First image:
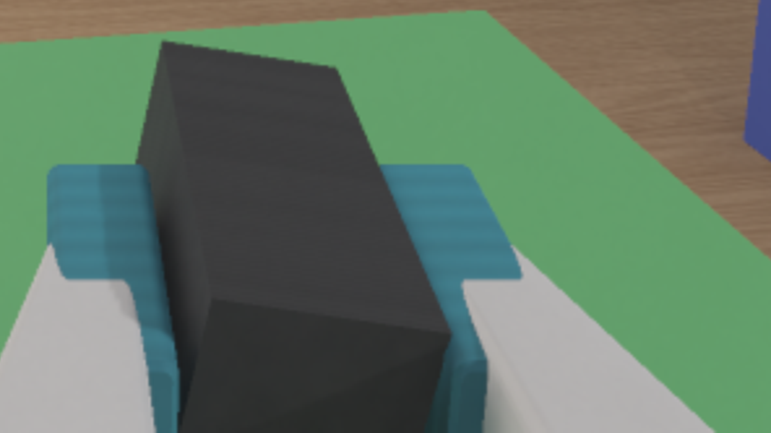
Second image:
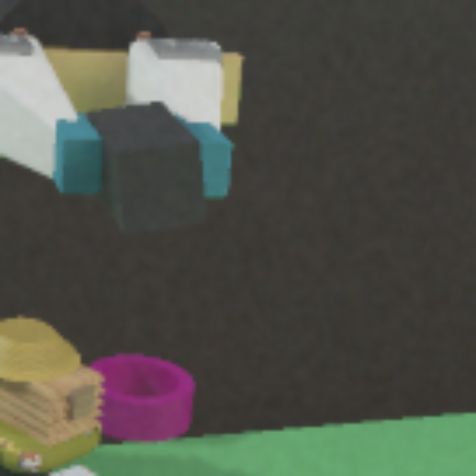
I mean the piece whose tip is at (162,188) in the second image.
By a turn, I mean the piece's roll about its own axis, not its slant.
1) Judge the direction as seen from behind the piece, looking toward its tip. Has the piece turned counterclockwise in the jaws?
no
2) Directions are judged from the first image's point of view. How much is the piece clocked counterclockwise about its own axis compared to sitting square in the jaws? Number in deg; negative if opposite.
-10
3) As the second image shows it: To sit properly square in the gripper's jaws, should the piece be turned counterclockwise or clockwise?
clockwise
